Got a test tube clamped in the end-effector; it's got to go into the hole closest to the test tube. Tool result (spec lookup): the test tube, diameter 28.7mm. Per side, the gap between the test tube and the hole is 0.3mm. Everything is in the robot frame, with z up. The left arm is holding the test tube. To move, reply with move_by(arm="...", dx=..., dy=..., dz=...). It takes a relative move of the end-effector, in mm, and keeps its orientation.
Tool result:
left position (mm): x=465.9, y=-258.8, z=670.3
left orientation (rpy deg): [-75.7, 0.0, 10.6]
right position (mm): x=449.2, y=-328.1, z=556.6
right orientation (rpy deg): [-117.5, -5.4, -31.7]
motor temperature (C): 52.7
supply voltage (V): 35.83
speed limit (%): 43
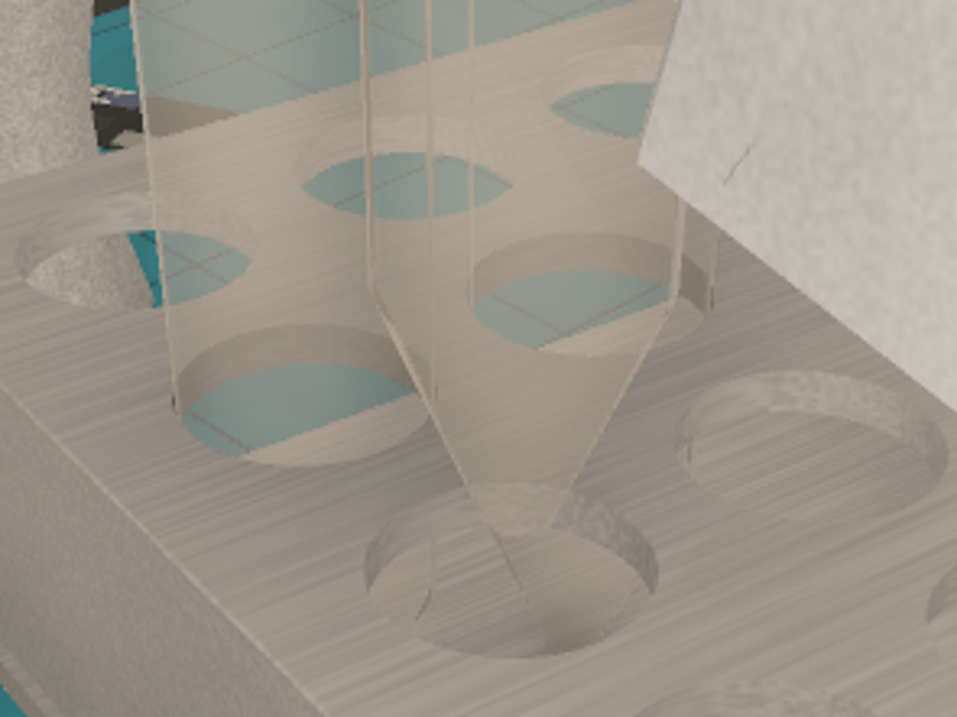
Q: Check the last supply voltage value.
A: 35.83 V
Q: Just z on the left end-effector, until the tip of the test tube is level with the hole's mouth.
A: move_by(arm="left", dx=0.0, dy=0.0, dz=-0.4)
